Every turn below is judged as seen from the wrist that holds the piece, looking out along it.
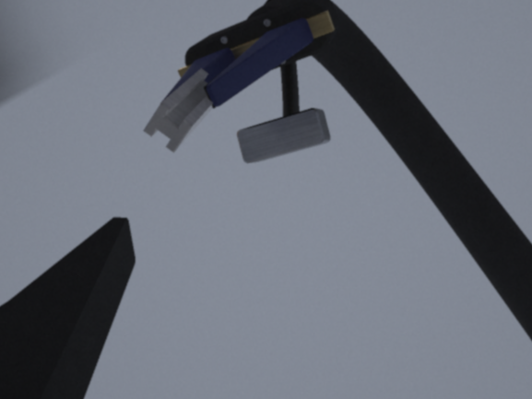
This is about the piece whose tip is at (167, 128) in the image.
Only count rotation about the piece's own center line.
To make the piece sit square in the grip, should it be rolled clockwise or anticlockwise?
Anticlockwise

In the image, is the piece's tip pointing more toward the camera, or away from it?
Toward

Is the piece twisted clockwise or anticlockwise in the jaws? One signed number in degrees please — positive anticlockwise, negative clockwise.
-31
